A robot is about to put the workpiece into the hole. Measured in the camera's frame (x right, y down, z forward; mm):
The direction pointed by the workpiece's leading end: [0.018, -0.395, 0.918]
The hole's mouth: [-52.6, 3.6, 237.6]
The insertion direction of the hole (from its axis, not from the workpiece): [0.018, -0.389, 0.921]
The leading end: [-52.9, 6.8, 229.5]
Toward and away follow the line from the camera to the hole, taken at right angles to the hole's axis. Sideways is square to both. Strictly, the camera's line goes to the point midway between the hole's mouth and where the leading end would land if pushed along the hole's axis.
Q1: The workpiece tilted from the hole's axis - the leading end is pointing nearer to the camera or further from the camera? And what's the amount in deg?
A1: 0°

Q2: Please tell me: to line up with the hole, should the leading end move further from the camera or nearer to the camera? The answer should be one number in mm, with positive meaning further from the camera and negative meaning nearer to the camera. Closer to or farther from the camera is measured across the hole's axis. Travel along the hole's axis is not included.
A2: 0

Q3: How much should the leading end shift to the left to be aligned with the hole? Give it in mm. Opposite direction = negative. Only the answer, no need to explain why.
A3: 0
